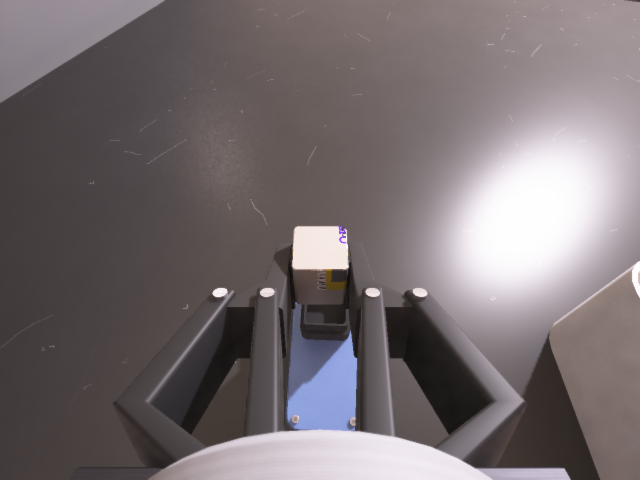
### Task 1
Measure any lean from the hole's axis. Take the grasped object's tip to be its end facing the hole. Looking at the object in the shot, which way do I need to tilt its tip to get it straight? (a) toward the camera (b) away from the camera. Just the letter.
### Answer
b
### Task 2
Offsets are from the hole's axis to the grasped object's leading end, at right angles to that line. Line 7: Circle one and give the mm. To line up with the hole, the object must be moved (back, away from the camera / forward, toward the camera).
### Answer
Back, away from the camera, 4.6 mm
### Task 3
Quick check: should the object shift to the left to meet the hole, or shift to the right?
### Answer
It should shift to the right.
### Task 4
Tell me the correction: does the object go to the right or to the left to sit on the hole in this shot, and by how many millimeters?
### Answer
To the right, 3.4 millimeters
